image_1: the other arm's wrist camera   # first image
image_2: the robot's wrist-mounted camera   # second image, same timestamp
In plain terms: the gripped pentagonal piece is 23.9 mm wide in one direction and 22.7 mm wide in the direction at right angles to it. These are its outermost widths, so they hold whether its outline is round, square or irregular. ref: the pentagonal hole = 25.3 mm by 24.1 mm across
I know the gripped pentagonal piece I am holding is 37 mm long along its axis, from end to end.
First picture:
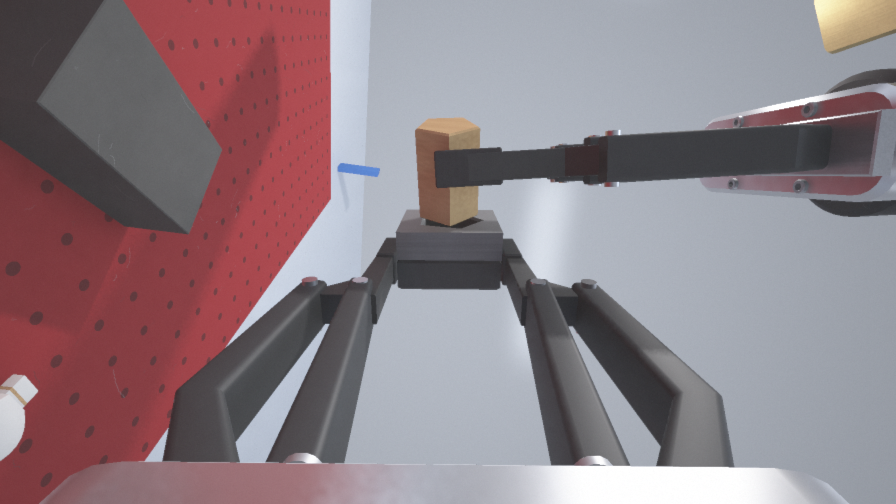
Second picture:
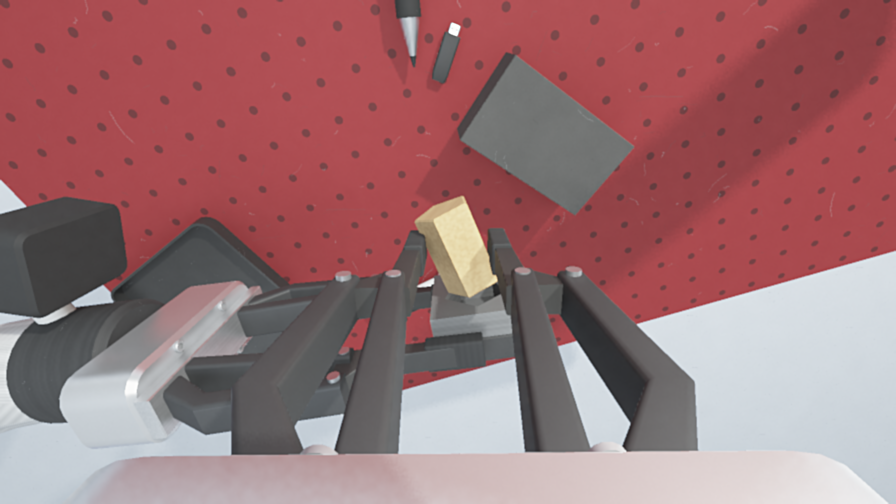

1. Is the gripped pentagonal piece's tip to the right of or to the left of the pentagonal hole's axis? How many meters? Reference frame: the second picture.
0.000 m
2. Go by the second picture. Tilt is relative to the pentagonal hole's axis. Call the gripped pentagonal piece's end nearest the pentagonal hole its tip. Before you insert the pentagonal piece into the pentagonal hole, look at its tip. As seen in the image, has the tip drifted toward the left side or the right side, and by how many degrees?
The right side, 14 degrees
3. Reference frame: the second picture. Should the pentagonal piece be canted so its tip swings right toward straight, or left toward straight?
Left
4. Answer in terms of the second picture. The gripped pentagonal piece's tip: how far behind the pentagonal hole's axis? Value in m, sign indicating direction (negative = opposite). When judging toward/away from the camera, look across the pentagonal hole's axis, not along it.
0.001
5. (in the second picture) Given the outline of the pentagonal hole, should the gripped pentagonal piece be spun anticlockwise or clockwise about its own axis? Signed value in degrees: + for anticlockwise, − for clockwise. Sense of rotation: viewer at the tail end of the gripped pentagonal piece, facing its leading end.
14
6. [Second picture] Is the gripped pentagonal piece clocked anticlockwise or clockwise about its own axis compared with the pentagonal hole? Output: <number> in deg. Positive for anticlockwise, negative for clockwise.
-14
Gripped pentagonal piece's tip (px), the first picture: (448, 212)
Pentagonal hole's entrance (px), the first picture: (449, 219)
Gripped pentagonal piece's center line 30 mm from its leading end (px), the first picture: (447, 142)
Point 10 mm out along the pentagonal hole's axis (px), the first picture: (449, 196)
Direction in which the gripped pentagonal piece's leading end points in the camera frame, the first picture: [0.01, 0.84, 0.54]
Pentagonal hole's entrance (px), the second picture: (475, 289)
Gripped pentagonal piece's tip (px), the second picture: (475, 283)
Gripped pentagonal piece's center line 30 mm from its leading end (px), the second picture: (448, 223)
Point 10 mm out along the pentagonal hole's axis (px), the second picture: (472, 269)
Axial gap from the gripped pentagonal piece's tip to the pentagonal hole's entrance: 0.003 m
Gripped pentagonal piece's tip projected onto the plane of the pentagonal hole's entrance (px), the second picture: (476, 289)
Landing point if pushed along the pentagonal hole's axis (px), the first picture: (448, 219)
